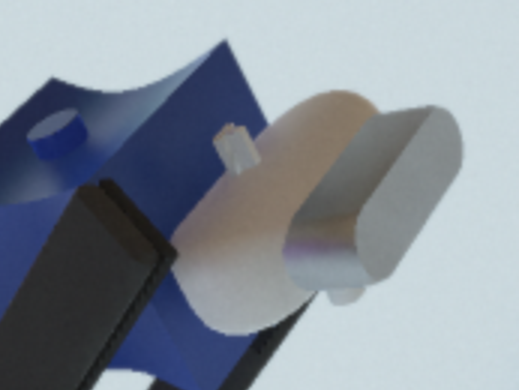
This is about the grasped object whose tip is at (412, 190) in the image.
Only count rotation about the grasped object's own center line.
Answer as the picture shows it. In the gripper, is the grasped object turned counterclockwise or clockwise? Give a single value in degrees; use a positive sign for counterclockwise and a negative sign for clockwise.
28
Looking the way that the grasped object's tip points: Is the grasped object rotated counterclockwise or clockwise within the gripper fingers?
Clockwise
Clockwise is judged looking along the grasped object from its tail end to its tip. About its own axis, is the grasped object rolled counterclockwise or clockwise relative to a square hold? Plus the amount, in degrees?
Clockwise, 28°
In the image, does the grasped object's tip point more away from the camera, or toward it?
Toward
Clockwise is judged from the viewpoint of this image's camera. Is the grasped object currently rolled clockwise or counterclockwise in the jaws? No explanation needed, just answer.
Counterclockwise
